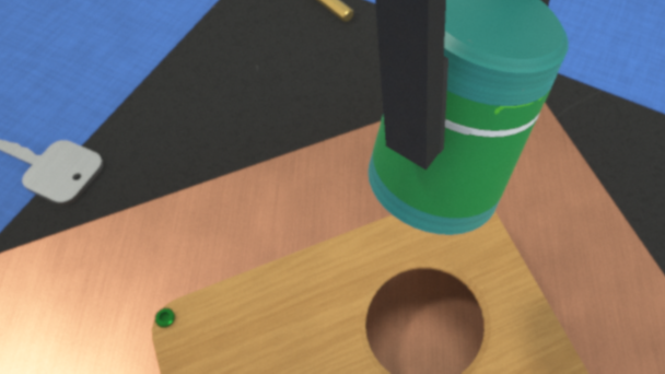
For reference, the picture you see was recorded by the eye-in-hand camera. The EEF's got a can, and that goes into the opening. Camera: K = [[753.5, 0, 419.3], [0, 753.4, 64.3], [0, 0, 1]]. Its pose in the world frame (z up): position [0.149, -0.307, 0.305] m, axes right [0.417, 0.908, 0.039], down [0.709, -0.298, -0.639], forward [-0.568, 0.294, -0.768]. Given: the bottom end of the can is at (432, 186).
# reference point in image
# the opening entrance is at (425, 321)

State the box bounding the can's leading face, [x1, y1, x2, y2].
[374, 144, 488, 233]
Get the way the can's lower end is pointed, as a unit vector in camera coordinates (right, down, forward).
[-0.24, 0.77, 0.59]
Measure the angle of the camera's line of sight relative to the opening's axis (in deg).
21°
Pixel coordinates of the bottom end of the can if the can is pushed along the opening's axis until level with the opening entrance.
(419, 311)
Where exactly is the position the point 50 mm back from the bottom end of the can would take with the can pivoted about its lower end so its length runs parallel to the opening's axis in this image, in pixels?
(444, 61)
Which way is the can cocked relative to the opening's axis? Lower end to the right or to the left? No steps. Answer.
Left
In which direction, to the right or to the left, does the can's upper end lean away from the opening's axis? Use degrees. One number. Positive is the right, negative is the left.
10
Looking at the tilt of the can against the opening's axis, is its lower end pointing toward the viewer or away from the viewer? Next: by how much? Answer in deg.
Toward, 14°
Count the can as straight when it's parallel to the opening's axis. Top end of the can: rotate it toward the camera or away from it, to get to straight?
Toward
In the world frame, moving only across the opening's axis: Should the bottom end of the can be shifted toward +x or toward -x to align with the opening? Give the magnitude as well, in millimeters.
+x, 4.0 mm
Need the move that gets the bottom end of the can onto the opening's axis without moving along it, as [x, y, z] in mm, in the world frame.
[4.0, 0.3, 0.0]
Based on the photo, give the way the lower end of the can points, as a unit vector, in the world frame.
[0.11, -0.27, -0.96]
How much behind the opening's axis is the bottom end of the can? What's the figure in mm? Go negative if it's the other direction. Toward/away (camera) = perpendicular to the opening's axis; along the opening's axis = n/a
3.2
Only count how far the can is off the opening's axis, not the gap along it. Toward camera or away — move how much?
3.2 mm toward the camera.
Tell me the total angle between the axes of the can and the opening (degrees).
17°
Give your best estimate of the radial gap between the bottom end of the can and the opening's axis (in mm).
4.0 mm
